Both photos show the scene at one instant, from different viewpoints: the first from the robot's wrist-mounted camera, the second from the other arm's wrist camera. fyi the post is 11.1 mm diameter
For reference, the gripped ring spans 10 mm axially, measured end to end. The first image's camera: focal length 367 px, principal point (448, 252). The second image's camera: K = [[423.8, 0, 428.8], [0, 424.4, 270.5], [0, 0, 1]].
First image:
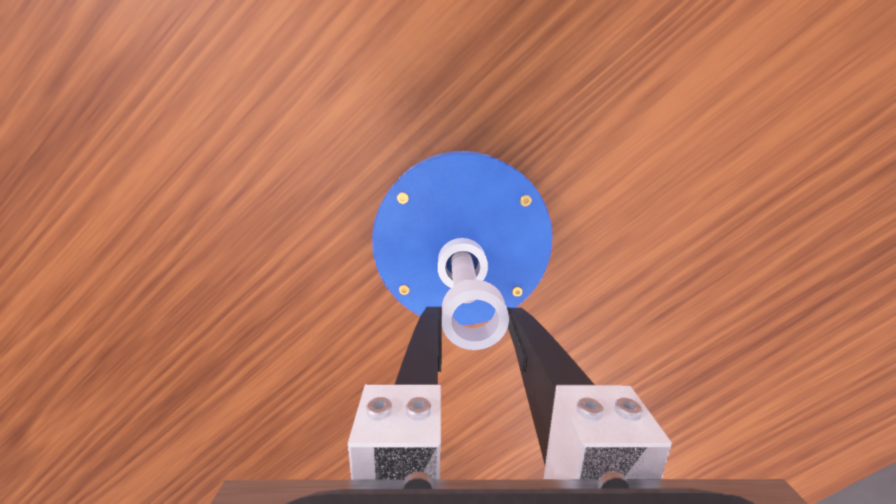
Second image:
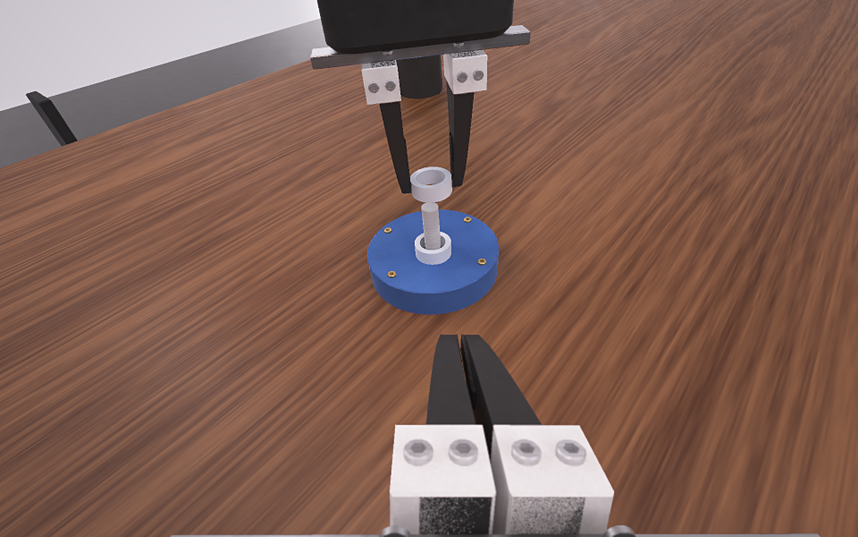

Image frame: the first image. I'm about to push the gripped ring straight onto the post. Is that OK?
Yes. It's lined up and straight, so slide it straight on.
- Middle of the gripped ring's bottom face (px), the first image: (473, 308)
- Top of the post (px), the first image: (466, 291)
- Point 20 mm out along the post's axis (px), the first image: (469, 313)
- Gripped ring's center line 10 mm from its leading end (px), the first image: (475, 320)
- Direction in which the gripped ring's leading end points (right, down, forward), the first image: [-0.01, -0.33, 0.94]
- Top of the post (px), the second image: (429, 206)
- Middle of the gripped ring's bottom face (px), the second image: (431, 191)
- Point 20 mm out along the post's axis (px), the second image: (427, 179)
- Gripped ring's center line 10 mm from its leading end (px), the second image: (430, 177)
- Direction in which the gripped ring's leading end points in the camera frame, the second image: [0.08, 0.73, 0.68]
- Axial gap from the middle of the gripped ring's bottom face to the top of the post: 1.2 cm
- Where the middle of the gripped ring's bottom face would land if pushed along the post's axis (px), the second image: (433, 207)
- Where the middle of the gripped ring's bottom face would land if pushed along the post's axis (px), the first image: (470, 295)
